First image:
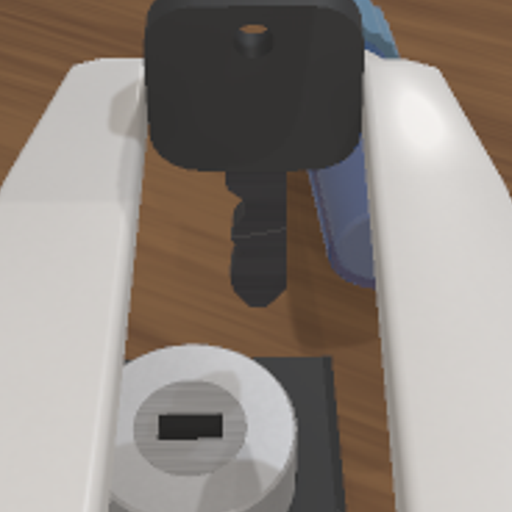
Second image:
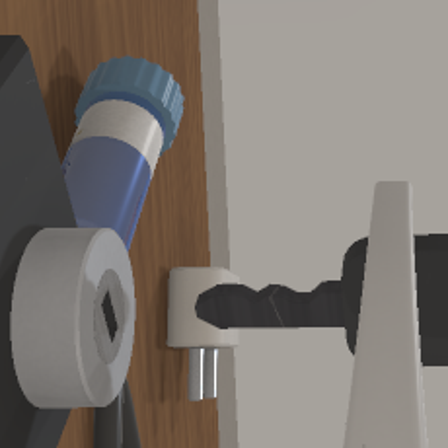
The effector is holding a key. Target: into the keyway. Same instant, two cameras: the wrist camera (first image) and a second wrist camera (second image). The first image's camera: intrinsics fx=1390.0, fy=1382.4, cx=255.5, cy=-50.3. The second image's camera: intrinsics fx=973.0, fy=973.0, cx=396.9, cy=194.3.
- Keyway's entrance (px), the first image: (190, 426)
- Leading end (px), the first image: (257, 297)
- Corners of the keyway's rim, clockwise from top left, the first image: (158, 414), (221, 413), (222, 439), (157, 440)
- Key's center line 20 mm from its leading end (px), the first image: (255, 166)
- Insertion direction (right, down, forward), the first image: [-0.01, 0.83, 0.56]
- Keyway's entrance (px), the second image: (109, 316)
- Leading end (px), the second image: (197, 305)
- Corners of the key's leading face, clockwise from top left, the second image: (198, 294), (200, 304), (196, 317), (194, 306)
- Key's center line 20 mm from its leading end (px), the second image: (336, 303)
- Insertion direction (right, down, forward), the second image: [-1.00, 0.01, 0.03]
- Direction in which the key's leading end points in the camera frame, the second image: [-1.00, 0.02, 0.05]
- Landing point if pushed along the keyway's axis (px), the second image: (138, 306)
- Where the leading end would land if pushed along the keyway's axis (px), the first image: (257, 348)

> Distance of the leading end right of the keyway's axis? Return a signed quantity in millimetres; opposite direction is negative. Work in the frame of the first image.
8

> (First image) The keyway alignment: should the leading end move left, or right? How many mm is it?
Left, 8 mm

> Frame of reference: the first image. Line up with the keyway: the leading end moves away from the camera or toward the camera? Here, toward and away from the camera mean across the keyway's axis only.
Toward
